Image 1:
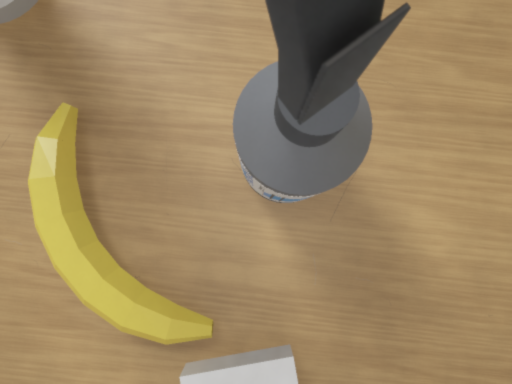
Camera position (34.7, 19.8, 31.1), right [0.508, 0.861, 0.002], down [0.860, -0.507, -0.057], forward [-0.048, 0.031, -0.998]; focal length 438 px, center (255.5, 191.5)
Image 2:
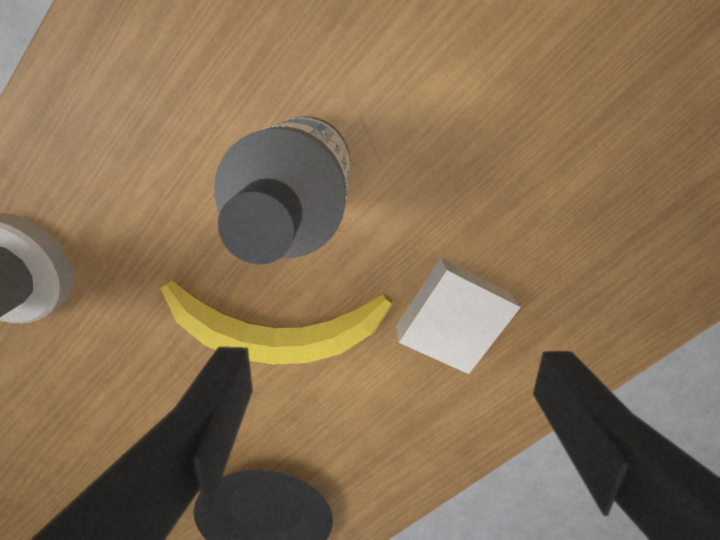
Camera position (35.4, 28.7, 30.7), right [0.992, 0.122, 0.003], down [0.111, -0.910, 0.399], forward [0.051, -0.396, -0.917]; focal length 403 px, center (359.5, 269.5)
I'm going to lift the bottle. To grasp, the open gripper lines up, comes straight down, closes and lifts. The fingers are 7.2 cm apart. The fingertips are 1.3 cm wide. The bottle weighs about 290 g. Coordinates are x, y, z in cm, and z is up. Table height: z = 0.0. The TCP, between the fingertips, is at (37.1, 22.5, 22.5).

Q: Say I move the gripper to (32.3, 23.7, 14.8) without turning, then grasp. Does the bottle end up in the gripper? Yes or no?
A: Yes

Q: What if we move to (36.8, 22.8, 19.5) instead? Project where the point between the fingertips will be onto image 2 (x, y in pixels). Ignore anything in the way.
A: (378, 303)

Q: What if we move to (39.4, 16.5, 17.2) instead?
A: (416, 411)
